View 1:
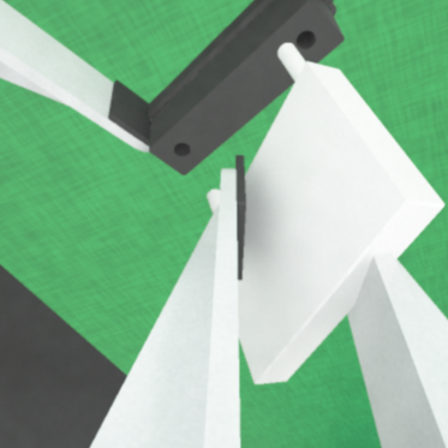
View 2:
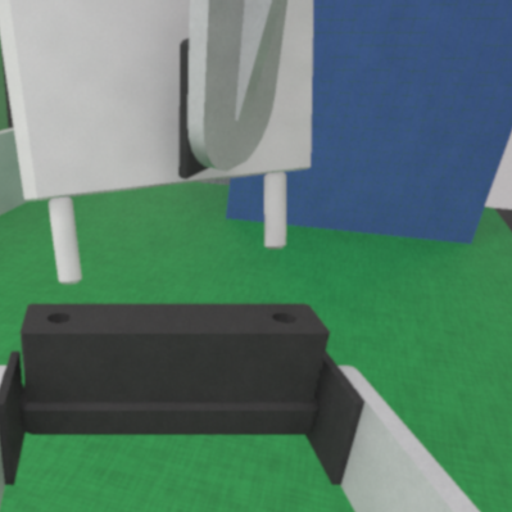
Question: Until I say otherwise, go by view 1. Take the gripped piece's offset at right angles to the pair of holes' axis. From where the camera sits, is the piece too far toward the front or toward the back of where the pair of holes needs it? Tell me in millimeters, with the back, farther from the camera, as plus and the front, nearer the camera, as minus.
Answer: +2.7 mm
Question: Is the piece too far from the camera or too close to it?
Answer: Too far from the camera, by 2.7 mm.
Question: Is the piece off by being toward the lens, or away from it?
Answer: Away from the lens, 2.7 mm.
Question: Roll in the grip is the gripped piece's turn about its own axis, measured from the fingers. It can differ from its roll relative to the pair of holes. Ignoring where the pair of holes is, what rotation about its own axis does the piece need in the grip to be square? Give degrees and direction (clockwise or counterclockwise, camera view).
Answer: 21.9° counterclockwise
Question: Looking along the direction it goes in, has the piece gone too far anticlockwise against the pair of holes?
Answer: Yes
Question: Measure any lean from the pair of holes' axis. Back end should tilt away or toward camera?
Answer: toward
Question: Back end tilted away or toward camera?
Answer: away
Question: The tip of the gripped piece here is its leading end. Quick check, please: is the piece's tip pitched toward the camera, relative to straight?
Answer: Yes
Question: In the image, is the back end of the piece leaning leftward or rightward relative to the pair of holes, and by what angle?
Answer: Rightward, 12.5°
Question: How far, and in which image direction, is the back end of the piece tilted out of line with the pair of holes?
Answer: 12.5° to the right
